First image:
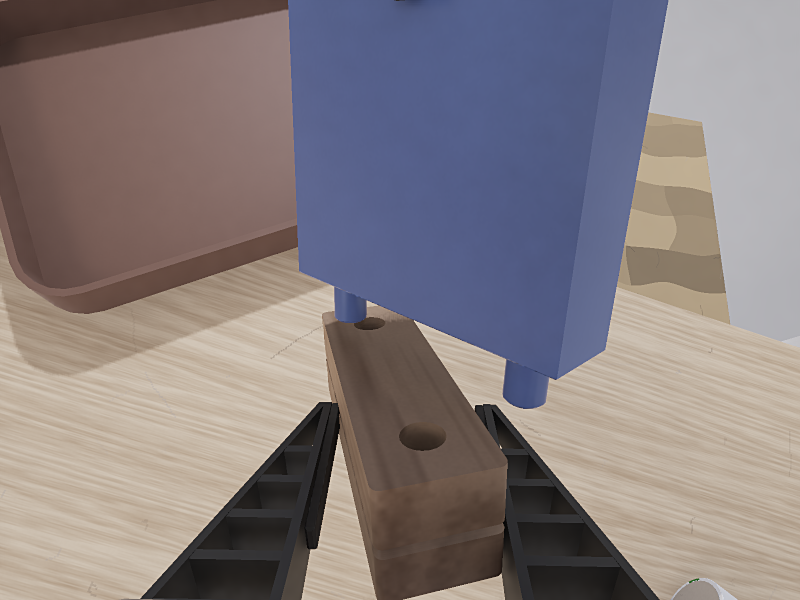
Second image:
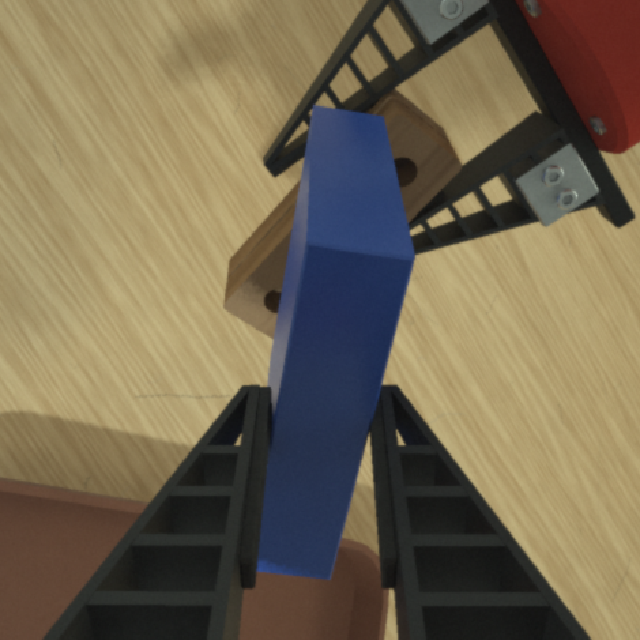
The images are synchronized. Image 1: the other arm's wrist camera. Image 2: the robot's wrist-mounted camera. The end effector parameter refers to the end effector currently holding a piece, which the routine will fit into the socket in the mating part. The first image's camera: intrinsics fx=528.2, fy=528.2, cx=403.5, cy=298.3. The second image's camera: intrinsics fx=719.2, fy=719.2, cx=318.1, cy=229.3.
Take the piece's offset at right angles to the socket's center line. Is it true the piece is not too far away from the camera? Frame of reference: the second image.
Yes

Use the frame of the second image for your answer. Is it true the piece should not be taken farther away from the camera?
No

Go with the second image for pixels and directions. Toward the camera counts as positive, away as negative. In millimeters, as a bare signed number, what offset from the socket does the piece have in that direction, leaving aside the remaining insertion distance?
6.1

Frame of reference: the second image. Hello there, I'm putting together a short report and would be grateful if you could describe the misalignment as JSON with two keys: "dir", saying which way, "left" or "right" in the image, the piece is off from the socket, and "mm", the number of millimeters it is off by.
{"dir": "left", "mm": 3.3}

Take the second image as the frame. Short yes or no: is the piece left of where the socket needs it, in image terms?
Yes

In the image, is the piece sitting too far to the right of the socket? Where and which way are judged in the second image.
No

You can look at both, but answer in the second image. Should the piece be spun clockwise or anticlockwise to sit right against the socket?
clockwise

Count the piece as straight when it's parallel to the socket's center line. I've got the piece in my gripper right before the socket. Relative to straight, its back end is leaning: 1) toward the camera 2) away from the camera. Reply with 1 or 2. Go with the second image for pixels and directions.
1

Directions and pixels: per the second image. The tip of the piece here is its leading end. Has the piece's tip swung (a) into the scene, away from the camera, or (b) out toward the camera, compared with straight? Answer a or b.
a

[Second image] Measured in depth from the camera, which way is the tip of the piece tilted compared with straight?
Away from the camera

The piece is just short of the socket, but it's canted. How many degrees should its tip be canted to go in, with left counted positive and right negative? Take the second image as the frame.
+2.6°

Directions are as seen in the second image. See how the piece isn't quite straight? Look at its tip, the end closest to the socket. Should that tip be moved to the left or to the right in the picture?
Left

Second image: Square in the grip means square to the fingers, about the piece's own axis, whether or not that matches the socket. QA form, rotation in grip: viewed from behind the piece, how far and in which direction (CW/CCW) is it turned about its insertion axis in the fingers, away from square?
10.0° CW

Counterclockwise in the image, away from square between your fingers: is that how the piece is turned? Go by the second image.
No
